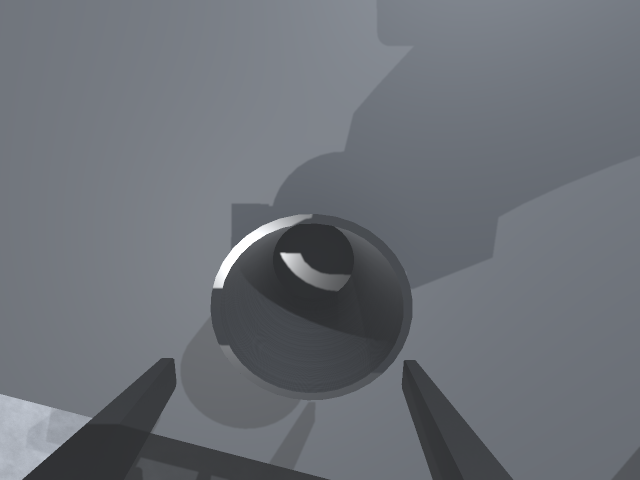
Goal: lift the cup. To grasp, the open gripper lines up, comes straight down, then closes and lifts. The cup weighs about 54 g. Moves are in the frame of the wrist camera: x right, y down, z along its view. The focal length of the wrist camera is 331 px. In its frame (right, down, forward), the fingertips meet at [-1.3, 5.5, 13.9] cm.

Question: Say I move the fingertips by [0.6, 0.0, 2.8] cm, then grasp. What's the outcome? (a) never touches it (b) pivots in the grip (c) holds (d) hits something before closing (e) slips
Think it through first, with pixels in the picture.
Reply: Open fingertips: [212, 348] and [401, 349]
Their height above the table: 4.1 cm
Way in: clear.
The fingers overlap it by 3.1 cm from their tips.
They meet a corner or a slope.
That's too steep for friction to hold.
Answer: e

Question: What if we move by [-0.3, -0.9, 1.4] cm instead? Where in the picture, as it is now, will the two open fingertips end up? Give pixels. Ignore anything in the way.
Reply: [181, 339] and [388, 341]

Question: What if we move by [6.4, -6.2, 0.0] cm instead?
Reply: [329, 222] and [554, 225]

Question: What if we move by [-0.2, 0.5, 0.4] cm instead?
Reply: [175, 379] and [395, 381]

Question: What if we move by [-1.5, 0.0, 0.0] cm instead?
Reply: [138, 371] and [366, 373]
